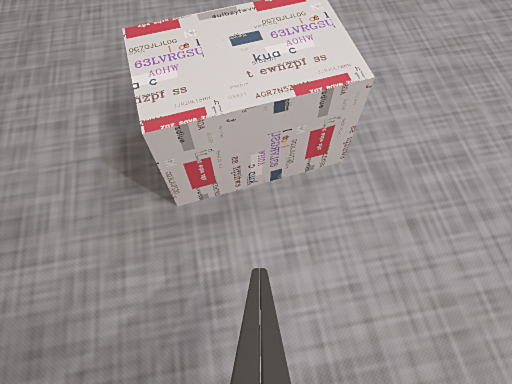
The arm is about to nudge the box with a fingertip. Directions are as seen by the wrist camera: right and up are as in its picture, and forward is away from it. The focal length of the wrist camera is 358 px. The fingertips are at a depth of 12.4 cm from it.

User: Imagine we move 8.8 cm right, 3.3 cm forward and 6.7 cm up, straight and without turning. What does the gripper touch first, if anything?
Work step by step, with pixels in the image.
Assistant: Path of the gripper's tip: [259, 273] to [457, 105]
Height above the table: 5.0 cm to 5.0 cm
Nothing is in the way.
Answer: Nothing

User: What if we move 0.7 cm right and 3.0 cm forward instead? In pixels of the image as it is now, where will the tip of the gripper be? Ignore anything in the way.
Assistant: [275, 257]
